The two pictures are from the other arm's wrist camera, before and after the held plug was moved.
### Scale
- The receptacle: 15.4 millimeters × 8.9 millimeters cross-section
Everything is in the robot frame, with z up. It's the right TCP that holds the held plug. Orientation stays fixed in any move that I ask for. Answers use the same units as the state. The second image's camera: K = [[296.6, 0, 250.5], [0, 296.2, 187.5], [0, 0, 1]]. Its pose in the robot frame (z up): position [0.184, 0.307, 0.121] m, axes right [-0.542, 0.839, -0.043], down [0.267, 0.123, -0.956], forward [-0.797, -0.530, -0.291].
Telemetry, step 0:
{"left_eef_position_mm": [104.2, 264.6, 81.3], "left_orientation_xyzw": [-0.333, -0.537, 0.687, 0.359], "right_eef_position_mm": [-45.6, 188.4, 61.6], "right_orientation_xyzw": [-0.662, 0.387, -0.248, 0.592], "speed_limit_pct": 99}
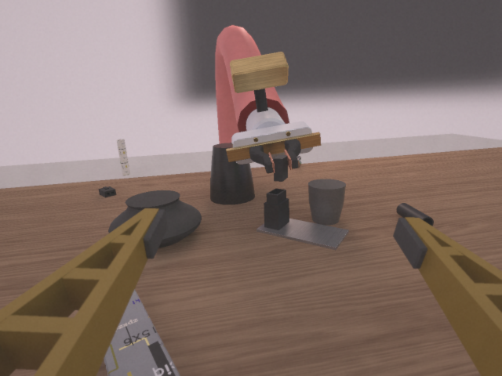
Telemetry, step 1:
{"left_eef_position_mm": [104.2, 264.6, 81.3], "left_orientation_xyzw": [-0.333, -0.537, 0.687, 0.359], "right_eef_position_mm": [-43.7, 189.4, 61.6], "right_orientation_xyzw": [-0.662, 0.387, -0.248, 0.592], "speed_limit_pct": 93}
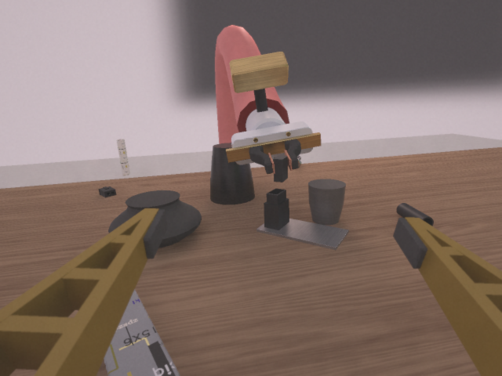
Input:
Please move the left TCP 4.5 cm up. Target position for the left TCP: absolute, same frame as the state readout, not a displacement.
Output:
[104.2, 264.6, 126.3]
